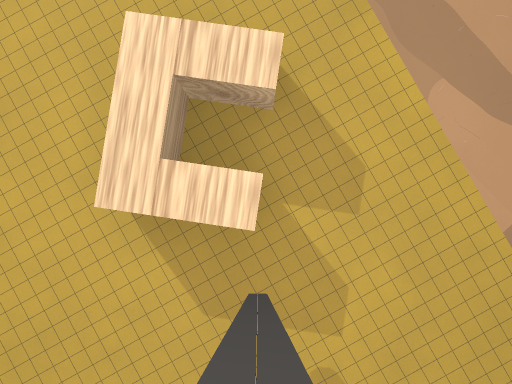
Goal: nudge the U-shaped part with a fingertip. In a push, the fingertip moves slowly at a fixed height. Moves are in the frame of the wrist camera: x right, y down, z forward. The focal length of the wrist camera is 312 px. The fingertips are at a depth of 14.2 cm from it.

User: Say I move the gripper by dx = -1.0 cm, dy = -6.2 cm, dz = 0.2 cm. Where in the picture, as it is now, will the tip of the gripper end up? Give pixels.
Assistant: [235, 164]

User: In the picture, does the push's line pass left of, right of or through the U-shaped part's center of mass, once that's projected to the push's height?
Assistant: Right of it

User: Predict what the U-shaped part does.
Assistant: It slides, and turns counterclockwise by about 15° (seen from above).
